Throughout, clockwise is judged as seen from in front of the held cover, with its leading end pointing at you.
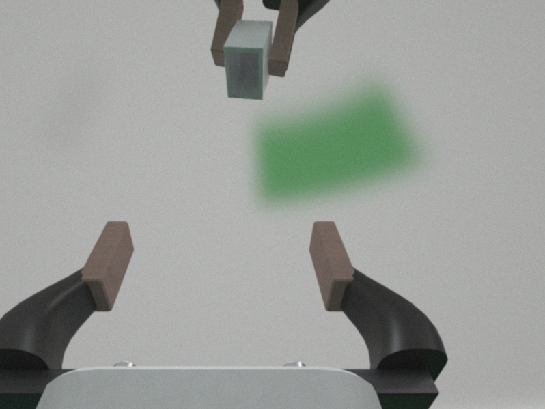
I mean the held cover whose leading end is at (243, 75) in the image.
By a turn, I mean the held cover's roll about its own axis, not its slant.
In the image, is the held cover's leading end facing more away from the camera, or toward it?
Toward

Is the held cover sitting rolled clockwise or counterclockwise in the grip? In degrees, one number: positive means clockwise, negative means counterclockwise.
-7

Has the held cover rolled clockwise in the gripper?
No
